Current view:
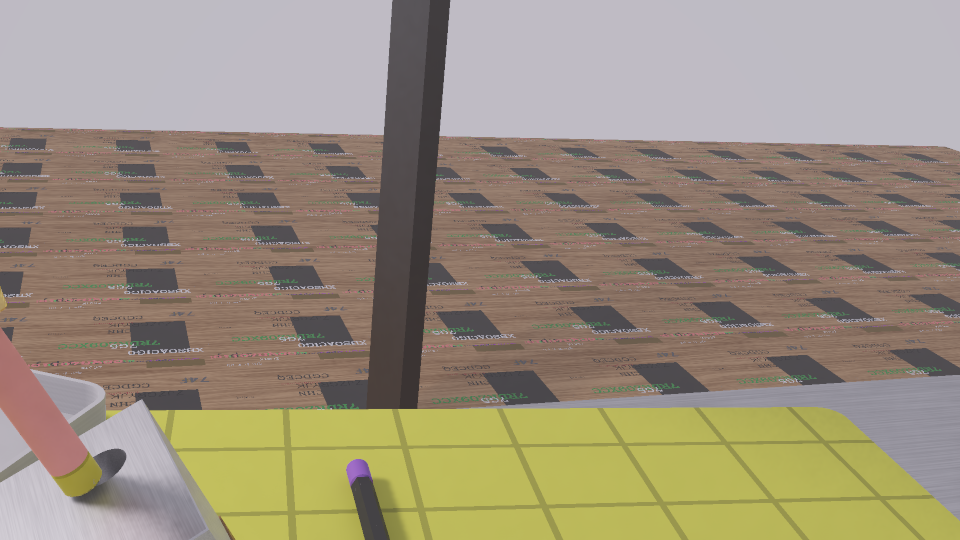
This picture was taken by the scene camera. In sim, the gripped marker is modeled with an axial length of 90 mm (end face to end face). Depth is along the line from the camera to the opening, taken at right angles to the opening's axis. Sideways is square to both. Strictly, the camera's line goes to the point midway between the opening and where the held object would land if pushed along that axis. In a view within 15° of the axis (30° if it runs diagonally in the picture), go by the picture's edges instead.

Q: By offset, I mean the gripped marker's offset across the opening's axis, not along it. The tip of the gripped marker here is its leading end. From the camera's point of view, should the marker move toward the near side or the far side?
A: Toward the far side.
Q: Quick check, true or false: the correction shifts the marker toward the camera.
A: False
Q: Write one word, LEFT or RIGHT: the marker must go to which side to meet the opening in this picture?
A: RIGHT
